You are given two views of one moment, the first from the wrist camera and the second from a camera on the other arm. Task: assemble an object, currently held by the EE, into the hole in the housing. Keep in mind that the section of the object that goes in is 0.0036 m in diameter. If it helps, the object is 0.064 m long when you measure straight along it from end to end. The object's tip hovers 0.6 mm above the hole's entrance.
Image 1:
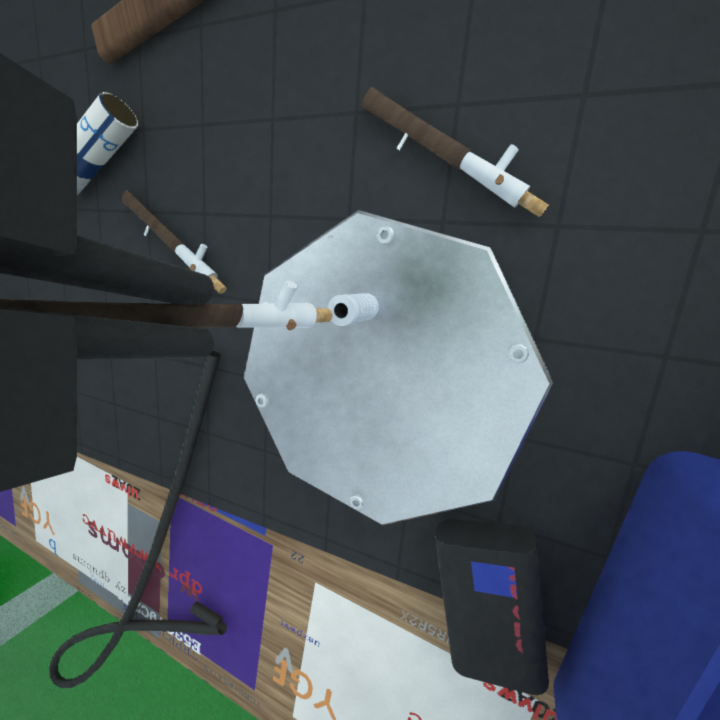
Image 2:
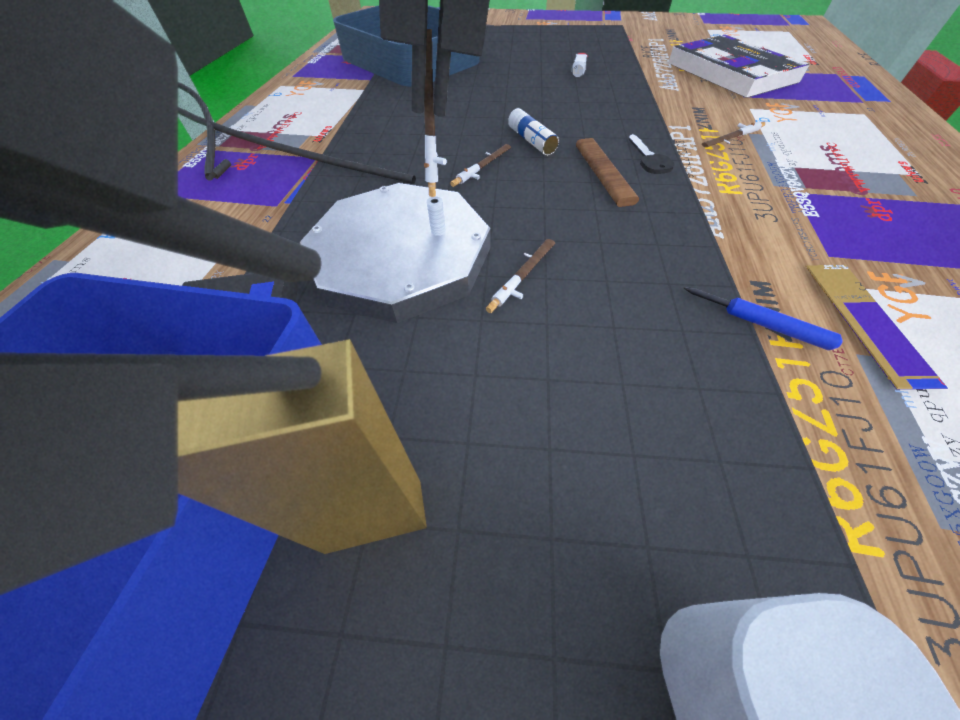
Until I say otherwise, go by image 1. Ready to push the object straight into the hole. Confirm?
No. Tilt the object's back end 6.3° down in the image and 15.2° towards the camera, pivoting on its tip. Move the object 0.6 mm up in the image and 3.8 mm towards the camera. Then push it straight in.
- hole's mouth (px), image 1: (341, 310)
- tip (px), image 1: (327, 315)
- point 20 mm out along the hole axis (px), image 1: (299, 317)
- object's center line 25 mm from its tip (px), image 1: (244, 315)
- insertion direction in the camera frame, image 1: [0.37, -0.18, 0.91]
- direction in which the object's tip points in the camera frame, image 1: [0.61, -0.09, 0.78]
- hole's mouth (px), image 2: (434, 201)
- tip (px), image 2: (432, 195)
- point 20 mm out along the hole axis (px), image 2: (429, 161)
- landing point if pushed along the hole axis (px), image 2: (432, 197)
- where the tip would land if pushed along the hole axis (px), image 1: (328, 315)

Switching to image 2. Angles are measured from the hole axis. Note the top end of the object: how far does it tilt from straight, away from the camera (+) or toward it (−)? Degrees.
15.4°

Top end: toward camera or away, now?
away
